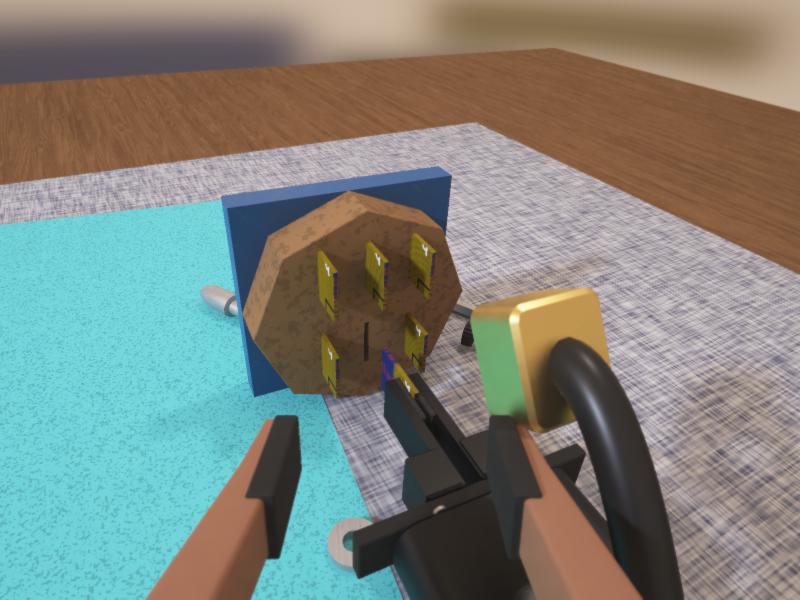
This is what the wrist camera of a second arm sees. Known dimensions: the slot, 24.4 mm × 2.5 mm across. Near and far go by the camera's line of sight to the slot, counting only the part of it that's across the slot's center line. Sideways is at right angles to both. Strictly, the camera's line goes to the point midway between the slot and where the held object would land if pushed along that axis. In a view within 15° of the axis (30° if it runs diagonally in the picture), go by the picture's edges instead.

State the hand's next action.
It's lined up and straight, so slide it straight in.
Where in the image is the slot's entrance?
(366, 342)
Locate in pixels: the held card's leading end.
(383, 367)
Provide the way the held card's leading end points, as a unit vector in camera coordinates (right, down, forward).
[-0.43, -0.52, 0.74]
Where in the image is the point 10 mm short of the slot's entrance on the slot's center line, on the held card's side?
(374, 354)
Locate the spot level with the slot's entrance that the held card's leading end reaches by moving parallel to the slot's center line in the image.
(366, 342)
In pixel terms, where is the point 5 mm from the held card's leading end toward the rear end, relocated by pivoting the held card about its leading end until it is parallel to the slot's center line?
(388, 374)
